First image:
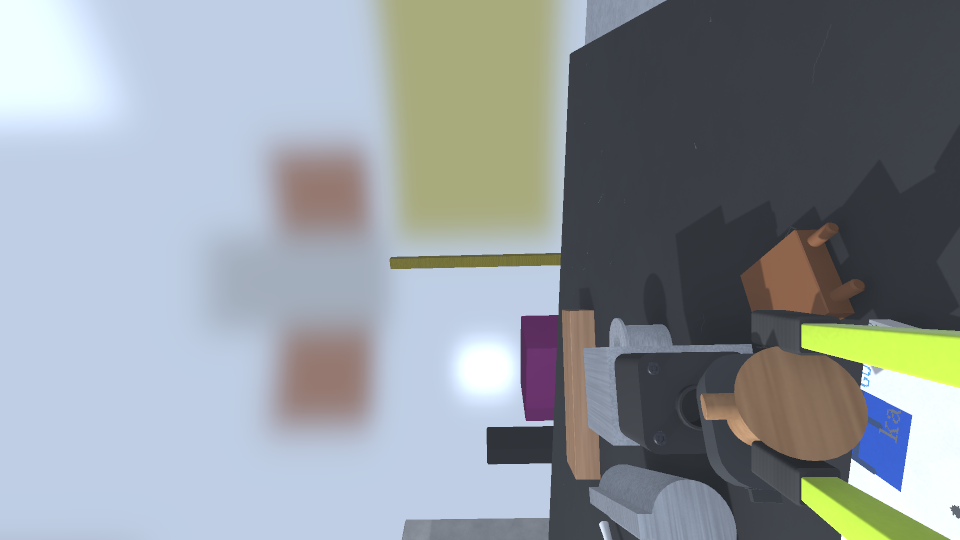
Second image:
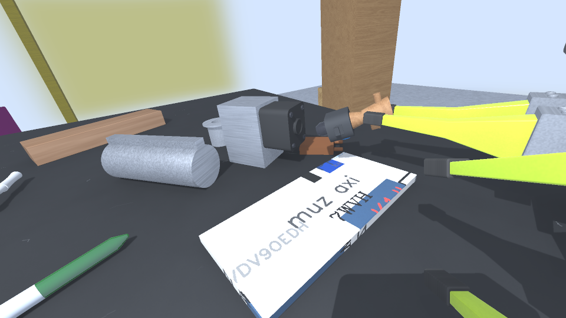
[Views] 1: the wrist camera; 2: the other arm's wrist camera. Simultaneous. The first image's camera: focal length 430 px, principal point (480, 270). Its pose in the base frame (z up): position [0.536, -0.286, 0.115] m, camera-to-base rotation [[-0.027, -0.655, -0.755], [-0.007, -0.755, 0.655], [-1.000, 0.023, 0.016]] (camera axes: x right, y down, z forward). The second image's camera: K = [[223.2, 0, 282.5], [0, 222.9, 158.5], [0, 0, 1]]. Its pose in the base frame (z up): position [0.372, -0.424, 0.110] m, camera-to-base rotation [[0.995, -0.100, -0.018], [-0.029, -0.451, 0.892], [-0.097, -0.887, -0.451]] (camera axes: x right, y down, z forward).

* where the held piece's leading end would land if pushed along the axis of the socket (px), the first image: (704, 418)
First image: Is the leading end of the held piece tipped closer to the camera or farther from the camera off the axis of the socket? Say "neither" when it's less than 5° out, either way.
farther
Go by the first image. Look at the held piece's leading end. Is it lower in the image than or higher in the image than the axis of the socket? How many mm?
3.4 mm lower
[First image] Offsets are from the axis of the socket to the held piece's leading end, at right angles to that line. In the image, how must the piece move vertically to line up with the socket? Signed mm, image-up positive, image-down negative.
+3.4 mm
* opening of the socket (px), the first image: (700, 407)
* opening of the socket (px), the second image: (299, 126)
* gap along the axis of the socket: 19.2 mm
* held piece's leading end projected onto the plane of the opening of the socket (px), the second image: (297, 129)
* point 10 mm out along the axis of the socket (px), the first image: (715, 411)
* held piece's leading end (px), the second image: (317, 130)
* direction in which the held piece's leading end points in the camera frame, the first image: [0.31, 0.40, 0.86]
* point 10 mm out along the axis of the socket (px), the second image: (309, 127)
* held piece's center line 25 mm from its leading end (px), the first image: (753, 419)
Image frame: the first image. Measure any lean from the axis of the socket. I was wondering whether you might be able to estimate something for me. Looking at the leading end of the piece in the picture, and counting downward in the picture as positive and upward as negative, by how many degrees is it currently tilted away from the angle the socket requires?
+8°
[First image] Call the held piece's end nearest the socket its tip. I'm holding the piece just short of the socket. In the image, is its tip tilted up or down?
Down
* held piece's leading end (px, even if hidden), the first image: (734, 428)
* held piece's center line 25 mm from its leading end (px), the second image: (345, 122)
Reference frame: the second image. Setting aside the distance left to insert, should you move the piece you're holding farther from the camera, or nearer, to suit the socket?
Farther
